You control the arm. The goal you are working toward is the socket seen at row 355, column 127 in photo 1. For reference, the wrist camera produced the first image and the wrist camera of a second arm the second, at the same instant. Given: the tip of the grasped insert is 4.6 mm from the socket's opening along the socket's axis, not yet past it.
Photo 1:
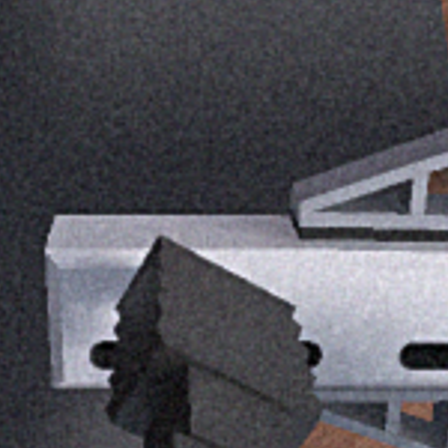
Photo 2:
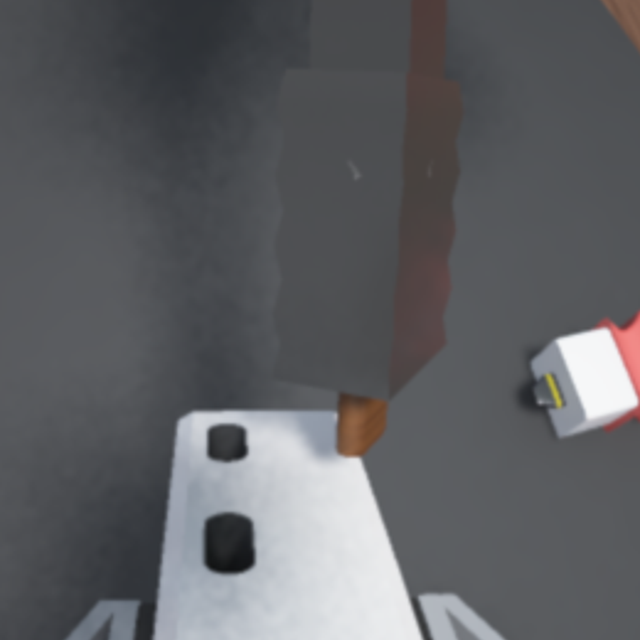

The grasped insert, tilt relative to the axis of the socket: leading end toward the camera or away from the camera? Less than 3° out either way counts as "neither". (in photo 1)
neither
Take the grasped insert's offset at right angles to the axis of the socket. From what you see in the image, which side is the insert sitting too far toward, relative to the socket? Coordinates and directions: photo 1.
The right
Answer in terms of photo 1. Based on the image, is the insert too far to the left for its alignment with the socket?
No
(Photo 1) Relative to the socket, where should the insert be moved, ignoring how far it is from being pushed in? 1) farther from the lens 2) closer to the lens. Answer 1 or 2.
1
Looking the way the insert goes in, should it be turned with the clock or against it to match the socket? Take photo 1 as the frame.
Against it
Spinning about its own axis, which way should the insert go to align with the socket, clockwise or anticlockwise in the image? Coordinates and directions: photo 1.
It should go anticlockwise.
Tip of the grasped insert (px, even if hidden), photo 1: [203, 279]
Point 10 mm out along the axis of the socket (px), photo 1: [125, 390]
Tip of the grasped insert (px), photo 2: [361, 441]
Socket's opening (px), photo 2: [227, 441]
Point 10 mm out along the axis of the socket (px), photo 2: [226, 358]
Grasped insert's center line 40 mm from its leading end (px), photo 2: [381, 34]
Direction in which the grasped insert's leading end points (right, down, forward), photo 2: [-0.01, 0.90, 0.44]
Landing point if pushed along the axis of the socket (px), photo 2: [358, 481]
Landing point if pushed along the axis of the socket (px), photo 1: [202, 266]
